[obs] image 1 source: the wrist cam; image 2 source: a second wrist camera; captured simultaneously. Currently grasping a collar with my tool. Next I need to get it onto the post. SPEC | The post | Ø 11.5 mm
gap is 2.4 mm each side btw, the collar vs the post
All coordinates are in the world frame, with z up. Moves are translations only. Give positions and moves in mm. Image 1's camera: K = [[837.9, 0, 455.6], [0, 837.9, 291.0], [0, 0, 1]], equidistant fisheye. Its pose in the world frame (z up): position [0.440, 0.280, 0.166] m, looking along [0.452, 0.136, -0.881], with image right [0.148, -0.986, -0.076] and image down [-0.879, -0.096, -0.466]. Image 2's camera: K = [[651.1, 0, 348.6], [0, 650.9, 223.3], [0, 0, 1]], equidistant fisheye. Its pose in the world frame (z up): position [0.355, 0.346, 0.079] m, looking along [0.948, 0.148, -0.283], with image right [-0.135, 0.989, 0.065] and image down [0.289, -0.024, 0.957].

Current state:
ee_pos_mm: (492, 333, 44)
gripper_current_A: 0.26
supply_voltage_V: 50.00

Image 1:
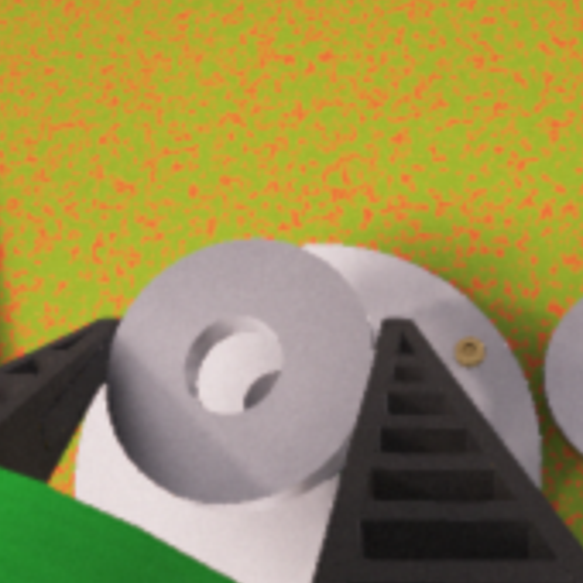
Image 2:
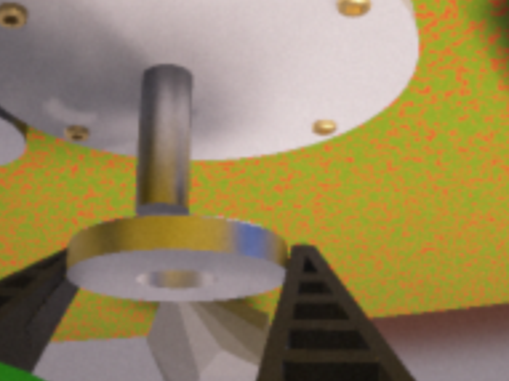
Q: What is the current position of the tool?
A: (492, 333, 44)
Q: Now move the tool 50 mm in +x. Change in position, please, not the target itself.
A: (50, 0, 0)
